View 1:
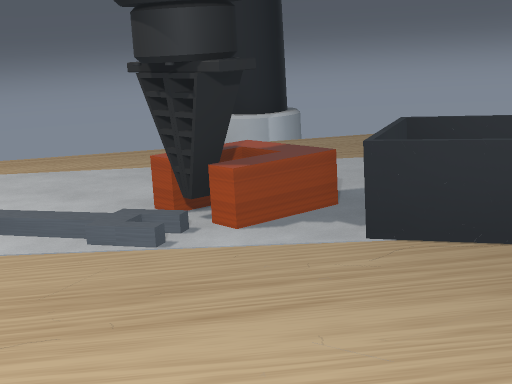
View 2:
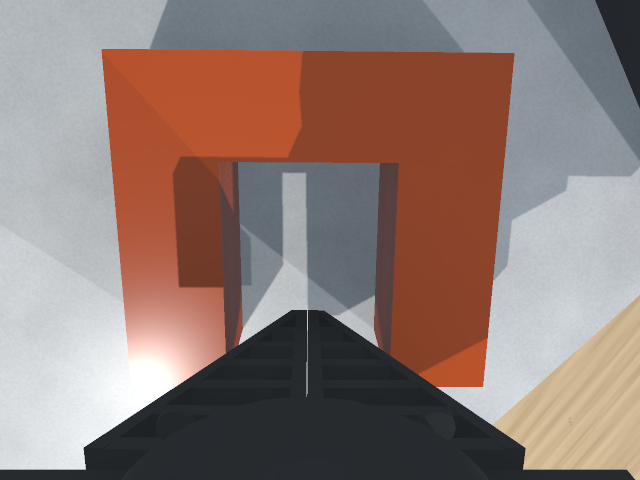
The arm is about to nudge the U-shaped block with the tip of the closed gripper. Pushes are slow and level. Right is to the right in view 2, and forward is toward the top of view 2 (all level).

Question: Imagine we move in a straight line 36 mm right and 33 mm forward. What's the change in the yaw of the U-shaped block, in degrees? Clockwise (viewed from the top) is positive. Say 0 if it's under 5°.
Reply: -33
